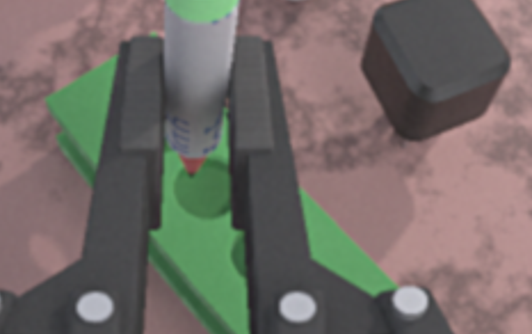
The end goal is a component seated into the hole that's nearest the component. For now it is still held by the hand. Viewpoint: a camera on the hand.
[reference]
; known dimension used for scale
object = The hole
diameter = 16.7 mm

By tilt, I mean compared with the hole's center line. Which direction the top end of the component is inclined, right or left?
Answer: It is inclined to the right.
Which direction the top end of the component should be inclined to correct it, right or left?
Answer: It should be inclined to the left.
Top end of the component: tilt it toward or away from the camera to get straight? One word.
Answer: away
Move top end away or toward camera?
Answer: away
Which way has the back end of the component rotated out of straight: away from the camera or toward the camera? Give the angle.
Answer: Toward the camera, 4°
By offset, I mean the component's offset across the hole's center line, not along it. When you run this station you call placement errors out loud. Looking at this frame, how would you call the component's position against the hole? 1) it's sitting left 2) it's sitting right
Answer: 1
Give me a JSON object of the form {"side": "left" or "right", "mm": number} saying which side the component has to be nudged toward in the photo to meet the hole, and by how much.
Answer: {"side": "right", "mm": 3.9}
